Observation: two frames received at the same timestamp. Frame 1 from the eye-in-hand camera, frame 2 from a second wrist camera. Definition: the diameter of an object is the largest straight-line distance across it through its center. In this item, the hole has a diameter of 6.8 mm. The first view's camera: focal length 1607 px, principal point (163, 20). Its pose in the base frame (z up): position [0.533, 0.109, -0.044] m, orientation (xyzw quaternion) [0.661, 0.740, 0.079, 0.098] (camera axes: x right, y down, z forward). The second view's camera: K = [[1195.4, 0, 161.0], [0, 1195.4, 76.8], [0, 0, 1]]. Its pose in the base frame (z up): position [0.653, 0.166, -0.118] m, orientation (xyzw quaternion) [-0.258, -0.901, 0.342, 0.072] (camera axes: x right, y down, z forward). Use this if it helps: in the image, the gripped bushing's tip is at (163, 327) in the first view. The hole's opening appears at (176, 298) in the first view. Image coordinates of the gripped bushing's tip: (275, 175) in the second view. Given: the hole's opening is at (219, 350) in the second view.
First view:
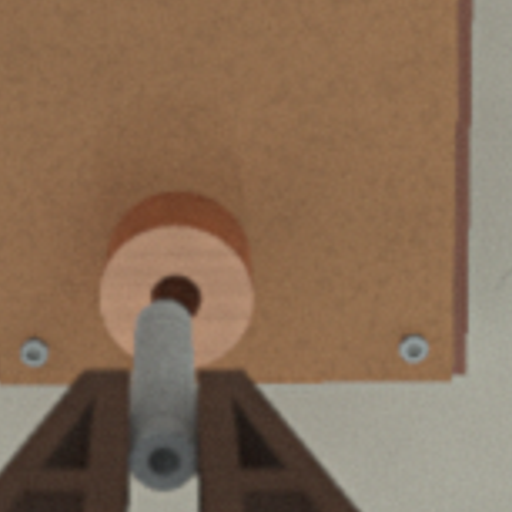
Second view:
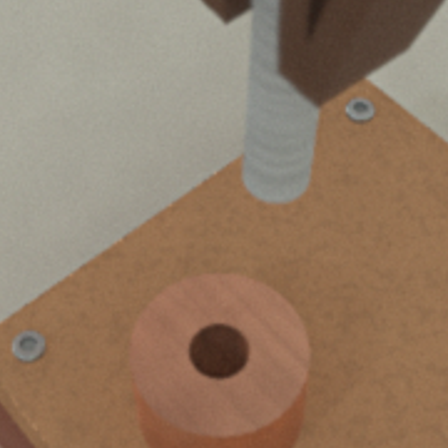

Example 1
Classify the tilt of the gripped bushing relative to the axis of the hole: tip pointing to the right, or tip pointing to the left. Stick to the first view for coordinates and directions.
left
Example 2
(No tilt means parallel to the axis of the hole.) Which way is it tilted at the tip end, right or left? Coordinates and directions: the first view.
left
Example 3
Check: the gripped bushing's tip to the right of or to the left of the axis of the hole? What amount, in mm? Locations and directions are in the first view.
1.2 mm left
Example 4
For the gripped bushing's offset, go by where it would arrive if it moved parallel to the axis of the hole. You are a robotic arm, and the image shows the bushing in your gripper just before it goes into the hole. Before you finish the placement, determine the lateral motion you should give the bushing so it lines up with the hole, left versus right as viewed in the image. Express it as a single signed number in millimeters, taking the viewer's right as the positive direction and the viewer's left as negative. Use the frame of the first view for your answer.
+1.2 mm
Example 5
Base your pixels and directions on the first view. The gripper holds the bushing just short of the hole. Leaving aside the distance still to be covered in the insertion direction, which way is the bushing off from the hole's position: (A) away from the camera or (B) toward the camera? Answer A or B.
B
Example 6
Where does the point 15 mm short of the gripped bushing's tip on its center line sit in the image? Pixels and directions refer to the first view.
(163, 389)
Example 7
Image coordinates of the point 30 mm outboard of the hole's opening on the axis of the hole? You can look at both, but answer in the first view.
(167, 410)
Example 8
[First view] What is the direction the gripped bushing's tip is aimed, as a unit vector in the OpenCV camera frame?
[0.00, -0.24, 0.97]
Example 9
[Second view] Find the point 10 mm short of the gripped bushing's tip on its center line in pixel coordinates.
(282, 112)
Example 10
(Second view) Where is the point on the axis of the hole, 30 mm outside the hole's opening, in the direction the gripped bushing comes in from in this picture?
(215, 193)
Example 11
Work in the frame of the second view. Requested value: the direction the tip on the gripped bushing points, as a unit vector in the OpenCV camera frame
[0.02, 0.63, 0.78]
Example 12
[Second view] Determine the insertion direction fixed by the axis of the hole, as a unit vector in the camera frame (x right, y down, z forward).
[0.05, 0.65, 0.76]
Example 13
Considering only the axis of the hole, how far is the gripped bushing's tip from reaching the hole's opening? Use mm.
25.4 mm
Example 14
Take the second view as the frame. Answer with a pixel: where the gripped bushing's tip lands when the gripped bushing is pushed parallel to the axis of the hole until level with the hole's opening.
(270, 308)
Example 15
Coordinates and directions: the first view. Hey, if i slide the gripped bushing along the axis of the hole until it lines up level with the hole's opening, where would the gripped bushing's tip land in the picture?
(171, 241)
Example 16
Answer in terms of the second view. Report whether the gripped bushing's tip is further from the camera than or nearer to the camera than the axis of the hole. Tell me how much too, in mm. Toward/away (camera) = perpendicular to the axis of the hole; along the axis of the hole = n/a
5.5 mm further
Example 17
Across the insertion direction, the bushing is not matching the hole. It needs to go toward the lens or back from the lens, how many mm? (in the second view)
Toward the lens, 5.5 mm.
